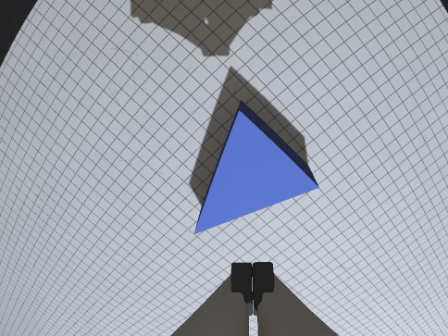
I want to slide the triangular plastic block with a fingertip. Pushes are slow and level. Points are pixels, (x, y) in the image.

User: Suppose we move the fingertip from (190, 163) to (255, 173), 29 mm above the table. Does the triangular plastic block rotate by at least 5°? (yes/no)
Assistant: no
